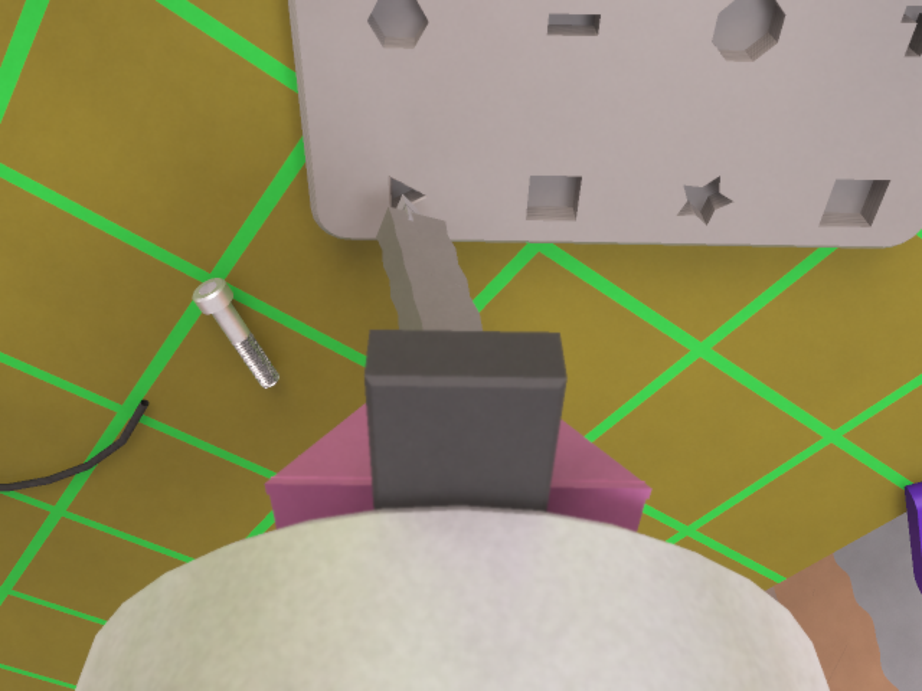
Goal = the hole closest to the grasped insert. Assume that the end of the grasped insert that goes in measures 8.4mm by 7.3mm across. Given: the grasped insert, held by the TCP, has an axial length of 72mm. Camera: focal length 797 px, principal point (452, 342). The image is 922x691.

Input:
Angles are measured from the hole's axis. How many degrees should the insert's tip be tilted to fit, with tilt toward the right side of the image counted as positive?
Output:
11.7°
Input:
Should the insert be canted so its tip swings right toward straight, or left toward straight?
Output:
Right
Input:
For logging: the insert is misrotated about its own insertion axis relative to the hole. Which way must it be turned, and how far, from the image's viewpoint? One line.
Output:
counterclockwise 21.7 degrees
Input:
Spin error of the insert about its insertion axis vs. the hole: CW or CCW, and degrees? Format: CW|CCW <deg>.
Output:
CW 21.7
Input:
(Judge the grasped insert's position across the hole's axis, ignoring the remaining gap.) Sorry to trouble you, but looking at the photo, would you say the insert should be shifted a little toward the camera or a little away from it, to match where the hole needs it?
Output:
away
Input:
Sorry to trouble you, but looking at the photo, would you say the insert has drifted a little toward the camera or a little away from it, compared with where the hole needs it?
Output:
toward
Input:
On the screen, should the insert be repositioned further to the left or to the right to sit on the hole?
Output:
It should be repositioned further to the left.
